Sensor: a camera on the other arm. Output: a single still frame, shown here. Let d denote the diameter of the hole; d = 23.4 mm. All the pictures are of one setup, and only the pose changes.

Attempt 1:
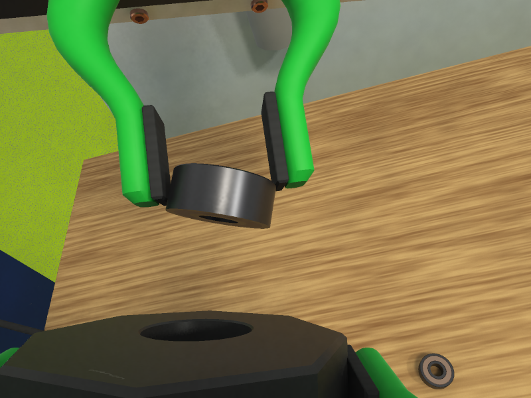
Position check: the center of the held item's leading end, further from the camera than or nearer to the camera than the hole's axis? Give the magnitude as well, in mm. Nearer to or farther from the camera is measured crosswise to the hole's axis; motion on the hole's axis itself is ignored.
Nearer, 4.3 mm

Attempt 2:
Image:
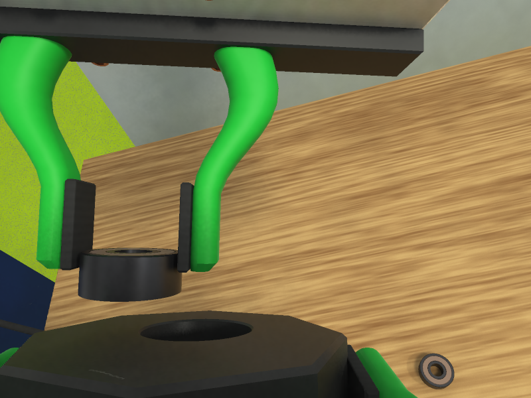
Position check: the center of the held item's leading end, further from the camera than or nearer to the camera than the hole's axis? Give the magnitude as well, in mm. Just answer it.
Further, 8.9 mm
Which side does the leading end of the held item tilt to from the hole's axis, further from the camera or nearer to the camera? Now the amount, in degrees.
Further, 6°

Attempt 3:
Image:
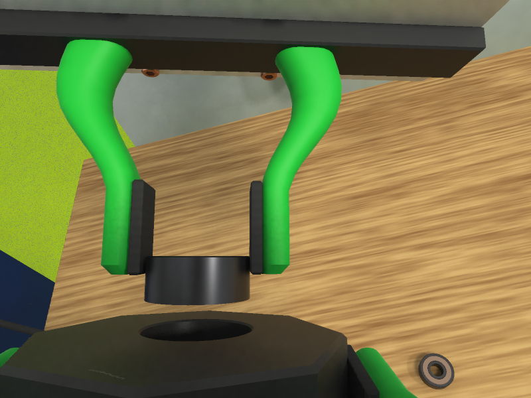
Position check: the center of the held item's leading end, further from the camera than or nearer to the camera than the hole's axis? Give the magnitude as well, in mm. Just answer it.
0.0 mm
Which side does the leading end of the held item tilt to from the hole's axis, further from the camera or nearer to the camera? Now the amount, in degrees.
0°

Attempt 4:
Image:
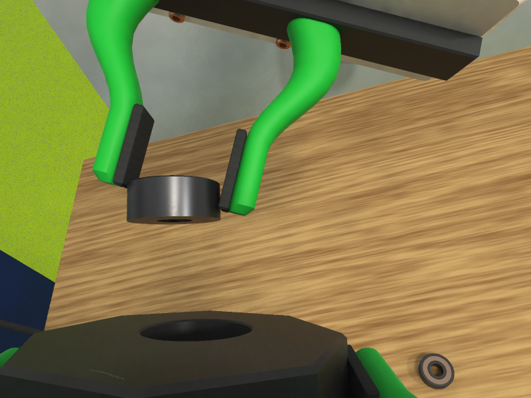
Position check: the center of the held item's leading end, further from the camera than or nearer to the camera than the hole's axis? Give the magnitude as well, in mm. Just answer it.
Further, 9.4 mm
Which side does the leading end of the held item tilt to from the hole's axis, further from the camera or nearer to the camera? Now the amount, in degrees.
0°

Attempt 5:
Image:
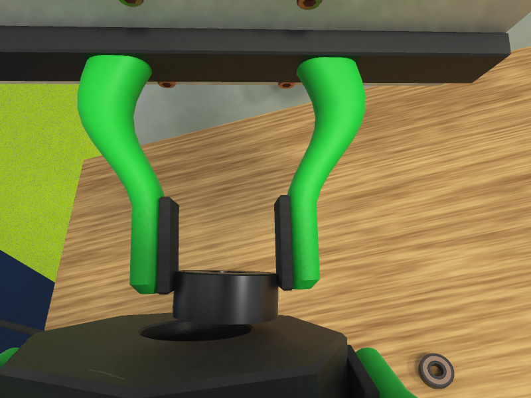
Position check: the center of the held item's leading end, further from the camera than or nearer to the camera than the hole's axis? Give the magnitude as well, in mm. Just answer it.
Nearer, 1.2 mm
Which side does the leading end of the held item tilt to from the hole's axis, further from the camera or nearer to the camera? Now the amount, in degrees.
0°

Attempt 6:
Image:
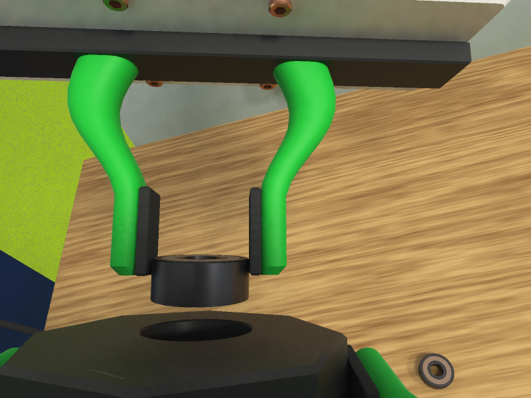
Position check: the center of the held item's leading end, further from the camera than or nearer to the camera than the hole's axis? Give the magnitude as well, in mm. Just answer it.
Further, 5.7 mm
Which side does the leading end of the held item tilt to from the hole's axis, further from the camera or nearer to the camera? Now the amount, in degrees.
Further, 4°
